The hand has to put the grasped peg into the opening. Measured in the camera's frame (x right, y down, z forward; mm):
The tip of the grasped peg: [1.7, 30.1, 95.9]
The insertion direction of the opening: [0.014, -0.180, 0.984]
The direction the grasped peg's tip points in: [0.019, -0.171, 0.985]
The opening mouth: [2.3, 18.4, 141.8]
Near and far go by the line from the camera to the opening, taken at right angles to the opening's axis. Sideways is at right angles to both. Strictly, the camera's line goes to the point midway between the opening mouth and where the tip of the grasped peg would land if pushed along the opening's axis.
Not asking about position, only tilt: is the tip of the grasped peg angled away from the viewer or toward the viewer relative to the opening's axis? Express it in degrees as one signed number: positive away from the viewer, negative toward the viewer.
1
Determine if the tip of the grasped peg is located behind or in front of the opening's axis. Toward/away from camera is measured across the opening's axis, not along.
behind
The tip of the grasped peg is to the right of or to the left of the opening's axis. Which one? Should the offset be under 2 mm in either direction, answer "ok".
ok
